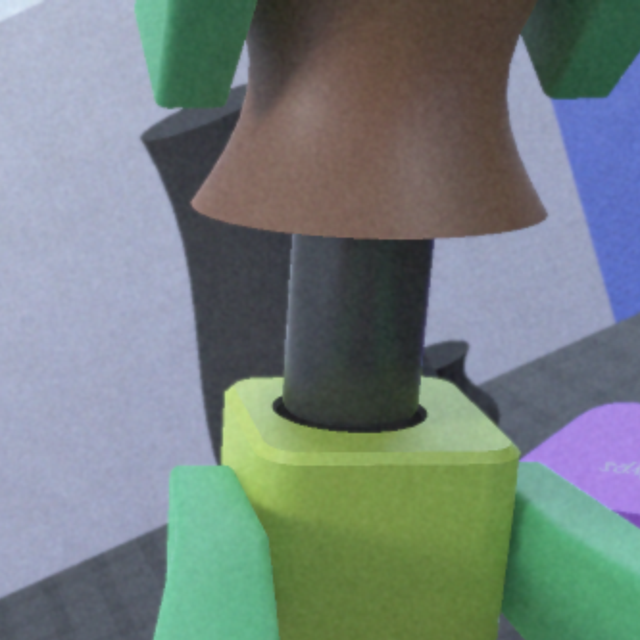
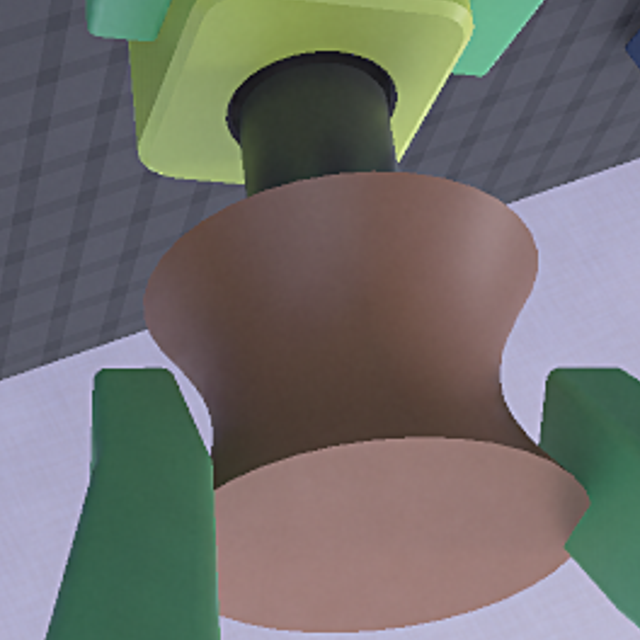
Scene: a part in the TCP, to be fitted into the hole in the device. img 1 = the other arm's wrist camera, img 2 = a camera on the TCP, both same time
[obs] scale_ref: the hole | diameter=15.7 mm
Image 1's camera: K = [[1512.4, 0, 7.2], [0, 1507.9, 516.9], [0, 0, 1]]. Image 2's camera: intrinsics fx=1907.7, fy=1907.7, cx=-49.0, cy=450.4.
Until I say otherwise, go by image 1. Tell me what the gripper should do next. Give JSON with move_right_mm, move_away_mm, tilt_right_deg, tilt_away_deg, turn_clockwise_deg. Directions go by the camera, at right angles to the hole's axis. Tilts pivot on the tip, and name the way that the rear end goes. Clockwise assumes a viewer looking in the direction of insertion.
{"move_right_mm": 0.0, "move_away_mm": 0.0, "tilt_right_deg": 0, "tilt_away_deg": 0, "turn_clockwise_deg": 0}
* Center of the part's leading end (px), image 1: [349, 407]
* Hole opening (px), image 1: [349, 409]
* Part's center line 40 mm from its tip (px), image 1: [380, 26]
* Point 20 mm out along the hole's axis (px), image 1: [363, 227]
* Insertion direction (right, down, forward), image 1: [0.01, 0.93, 0.37]
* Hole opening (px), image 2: [311, 108]
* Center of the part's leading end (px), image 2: [311, 110]
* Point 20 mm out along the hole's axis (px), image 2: [335, 274]
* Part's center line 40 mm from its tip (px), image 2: [362, 460]
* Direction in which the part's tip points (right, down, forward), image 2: [-0.02, -0.86, 0.50]
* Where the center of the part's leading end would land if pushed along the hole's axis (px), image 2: [311, 108]
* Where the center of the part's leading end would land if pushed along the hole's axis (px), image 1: [349, 409]

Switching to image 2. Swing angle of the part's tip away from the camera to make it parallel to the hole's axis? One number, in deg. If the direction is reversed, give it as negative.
0

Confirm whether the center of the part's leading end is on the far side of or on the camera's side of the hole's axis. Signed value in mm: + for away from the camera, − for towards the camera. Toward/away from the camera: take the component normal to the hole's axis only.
0.0
